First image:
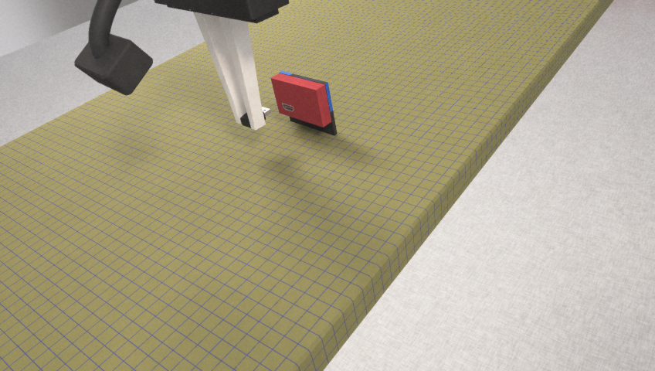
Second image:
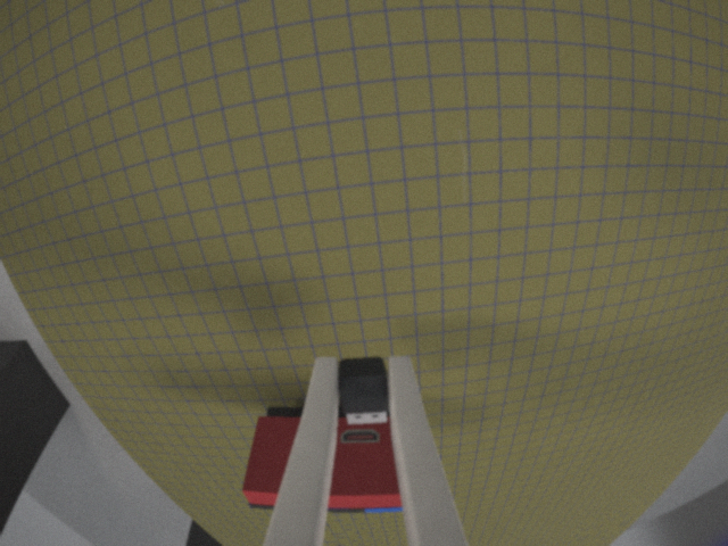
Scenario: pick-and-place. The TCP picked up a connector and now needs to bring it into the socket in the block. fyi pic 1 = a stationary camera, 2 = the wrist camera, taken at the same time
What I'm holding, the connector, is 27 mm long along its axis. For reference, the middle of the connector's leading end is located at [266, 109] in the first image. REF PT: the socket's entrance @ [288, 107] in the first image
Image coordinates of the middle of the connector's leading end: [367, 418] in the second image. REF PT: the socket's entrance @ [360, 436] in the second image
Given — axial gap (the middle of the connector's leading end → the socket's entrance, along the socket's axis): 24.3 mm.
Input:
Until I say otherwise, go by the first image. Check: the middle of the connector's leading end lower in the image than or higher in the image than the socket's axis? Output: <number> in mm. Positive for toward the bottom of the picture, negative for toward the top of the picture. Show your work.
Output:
Tip at [266, 109], socket at [288, 107]
Gap along the axis ≈ 24.3 mm
Pushed straight in, it lands at [283, 98]
Its miss has a component of 9.7 px toward the top of the picture
Scale that way ≈ 1.01 px/mm
Offset = 9.7 / 1.01 = 9.6 mm
Answer: -9.6

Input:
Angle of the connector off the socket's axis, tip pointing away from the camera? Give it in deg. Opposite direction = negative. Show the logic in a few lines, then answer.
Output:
If it were straight, the connector would be seen about 59° from end-on
It's seen about 57° from end-on
Its tail end leans 59 - 57 = 2° nearer to the camera, so its tip points further from the camera
Answer: 2

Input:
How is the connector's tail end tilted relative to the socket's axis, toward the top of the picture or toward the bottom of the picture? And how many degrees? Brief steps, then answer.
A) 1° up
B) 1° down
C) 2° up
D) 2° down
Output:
Tip at [266, 109]
20 mm back along its center line: [251, 119]
If it were straight, that would be at [250, 118]
The difference has a component of 0.7 px toward the bottom of the picture
At about 1.06 px/mm, that's 0.7 / 1.06 = 0.7 mm
Its tail end leans asin(0.7 / 20) = 2° that way, so its tip points toward the top of the picture
Answer: D
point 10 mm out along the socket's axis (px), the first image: [281, 112]
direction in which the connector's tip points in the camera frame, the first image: [0.63, -0.54, 0.55]
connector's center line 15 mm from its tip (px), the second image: [364, 392]
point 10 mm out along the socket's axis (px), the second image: [359, 422]
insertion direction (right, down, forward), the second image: [0.03, 0.87, 0.50]
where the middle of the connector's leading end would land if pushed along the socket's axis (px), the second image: [368, 453]
